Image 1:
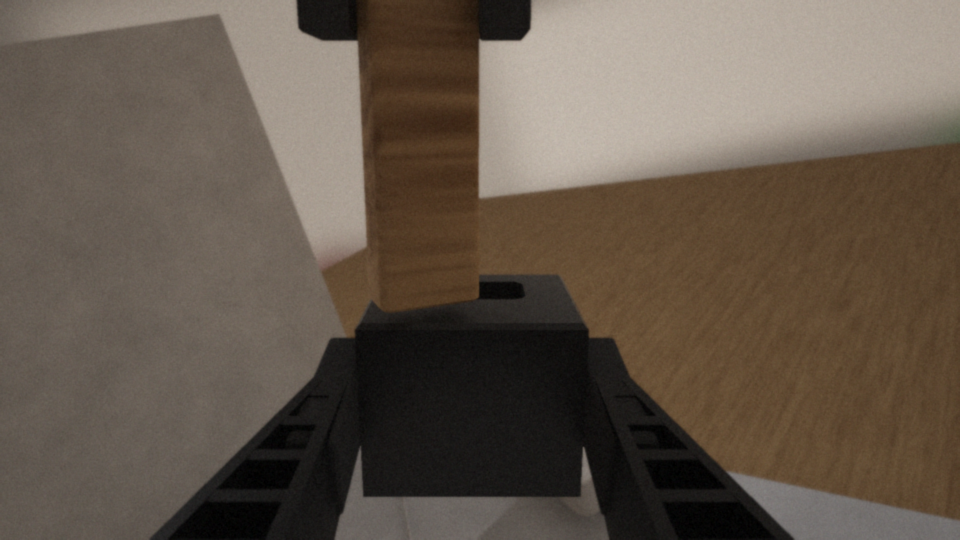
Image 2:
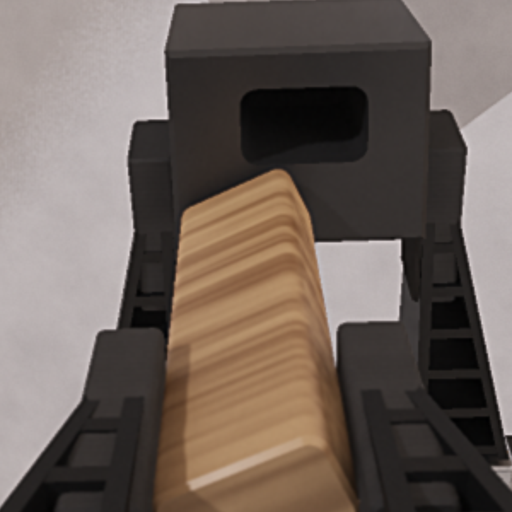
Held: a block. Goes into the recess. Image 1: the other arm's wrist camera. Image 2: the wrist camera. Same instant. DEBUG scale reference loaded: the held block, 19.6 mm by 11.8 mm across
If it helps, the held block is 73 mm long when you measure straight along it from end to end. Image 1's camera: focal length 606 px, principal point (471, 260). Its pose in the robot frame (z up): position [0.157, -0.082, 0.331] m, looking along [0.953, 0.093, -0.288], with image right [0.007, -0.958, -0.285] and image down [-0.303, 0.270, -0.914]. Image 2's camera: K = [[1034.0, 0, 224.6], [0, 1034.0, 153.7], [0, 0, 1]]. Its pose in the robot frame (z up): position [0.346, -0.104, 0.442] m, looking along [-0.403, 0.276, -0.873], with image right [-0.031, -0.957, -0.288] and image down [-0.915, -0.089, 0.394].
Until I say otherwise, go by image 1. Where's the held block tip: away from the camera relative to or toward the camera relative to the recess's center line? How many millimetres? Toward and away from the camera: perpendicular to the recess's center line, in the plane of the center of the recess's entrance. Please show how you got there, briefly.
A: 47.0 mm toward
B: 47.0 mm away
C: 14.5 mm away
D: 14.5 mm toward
Image 1: tip at (423, 299), recess at (475, 289)
Image 2: tip at (245, 217), recess at (304, 126)
Let g be the gap along the axis, d the offset away from image 1's camera, and s the offset to the right in image 1
s ≈ -10.7 mm
In image 1 it looks -1.8 mm out along the axis: 0.96 g + 0.29 d + 0.01 s = -1.8
In image 2 it looks 13.0 mm out along the axis: 0.33 g - 0.93 d + 0.13 s = 13.0
Solving: g = 2.6 mm, d = -14.5 mm
Answer: D
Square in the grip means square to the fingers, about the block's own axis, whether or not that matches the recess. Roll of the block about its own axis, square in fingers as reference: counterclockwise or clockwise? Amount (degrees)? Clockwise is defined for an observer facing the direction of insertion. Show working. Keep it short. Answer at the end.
Across its tip, its midline runs from (377, 305) to (467, 293)
Square in the fingers, that would run from (376, 299) to (471, 299)
So it's rolled about 24° counterclockwise
Answer: counterclockwise, 24°
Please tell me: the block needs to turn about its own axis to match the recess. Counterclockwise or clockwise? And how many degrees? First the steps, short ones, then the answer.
Across its tip, its midline runs from (377, 305) to (467, 293)
Matched to the recess, that would run from (376, 299) to (471, 299)
So it's rolled about 24° counterclockwise
Answer: clockwise, 24°
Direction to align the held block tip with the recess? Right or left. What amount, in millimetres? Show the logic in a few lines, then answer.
Tip at (423, 299), recess at (475, 289)
Gap along the axis ≈ 2.7 mm
Pushed straight in, it lands at (424, 312)
Its miss has a component of 51.6 px left
Scale that way ≈ 4.84 px/mm
Offset = 51.6 / 4.84 = 10.7 mm
Answer: right, 10.7 mm
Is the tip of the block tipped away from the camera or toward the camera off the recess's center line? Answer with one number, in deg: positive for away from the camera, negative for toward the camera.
0
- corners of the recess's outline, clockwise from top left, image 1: (429, 281), (521, 281), (526, 299), (425, 299)
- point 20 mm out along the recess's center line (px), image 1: (475, 199)
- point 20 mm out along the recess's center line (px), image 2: (313, 170)
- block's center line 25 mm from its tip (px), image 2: (248, 287)
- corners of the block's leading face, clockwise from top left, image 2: (182, 213), (282, 168), (308, 221), (210, 264)
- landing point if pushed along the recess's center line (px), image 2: (245, 210)
